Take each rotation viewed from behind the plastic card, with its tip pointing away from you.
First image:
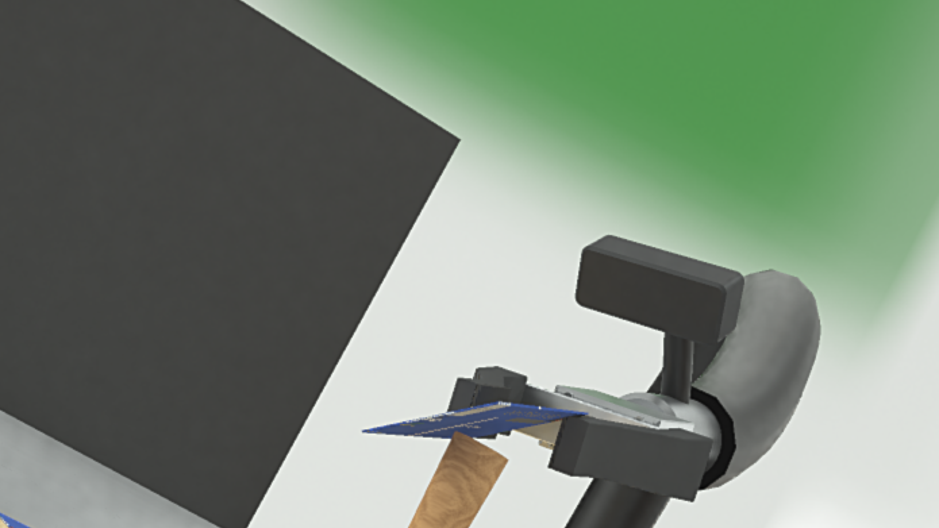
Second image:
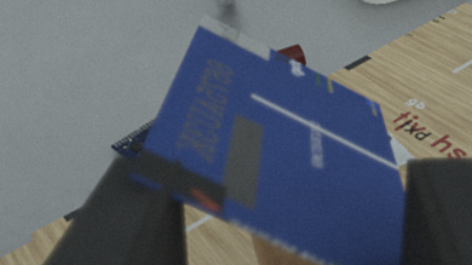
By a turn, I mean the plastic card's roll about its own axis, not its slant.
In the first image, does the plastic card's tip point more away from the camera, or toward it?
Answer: toward

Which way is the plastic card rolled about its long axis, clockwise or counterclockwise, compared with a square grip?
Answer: clockwise

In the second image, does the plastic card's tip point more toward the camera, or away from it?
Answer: away

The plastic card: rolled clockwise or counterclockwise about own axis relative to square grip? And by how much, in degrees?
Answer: 28.7° clockwise
